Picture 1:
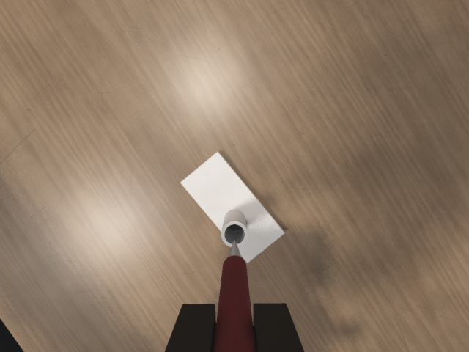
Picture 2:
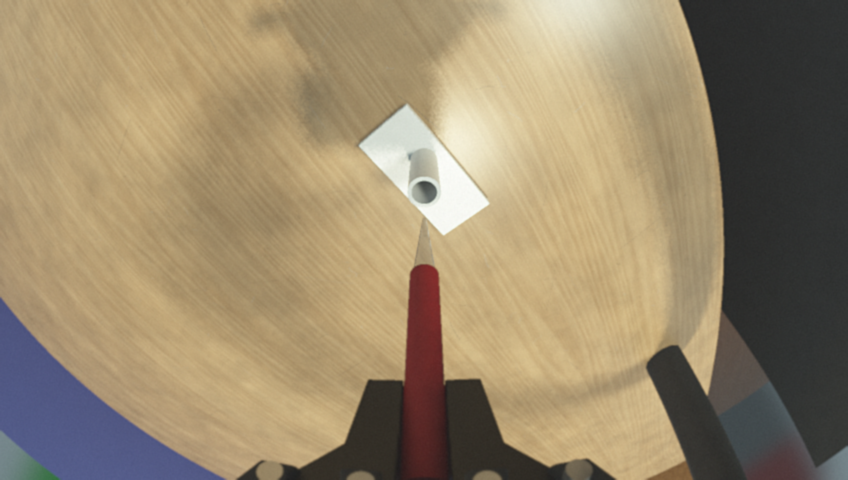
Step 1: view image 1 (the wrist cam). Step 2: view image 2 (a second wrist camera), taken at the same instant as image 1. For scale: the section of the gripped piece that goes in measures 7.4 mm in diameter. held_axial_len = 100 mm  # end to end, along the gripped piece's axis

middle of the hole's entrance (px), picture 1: (234, 234)
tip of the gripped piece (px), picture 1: (234, 241)
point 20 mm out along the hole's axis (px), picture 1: (234, 244)
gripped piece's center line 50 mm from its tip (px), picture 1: (234, 282)
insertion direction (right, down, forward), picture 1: [0.00, -0.06, 1.00]
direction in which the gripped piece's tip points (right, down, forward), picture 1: [0.00, -0.06, 1.00]
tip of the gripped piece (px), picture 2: (424, 218)
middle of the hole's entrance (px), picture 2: (424, 192)
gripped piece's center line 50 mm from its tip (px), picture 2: (424, 308)
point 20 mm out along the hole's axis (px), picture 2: (424, 214)
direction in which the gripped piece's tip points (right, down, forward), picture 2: [0.00, -0.54, 0.84]
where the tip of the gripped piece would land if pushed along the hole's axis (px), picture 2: (424, 196)
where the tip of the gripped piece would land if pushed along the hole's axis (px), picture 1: (234, 231)
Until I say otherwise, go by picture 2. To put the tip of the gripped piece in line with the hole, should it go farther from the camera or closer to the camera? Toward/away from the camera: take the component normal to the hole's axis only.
closer
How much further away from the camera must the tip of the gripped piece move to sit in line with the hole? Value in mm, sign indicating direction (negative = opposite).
-1.7
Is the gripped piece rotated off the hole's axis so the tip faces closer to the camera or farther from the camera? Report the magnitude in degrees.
0°
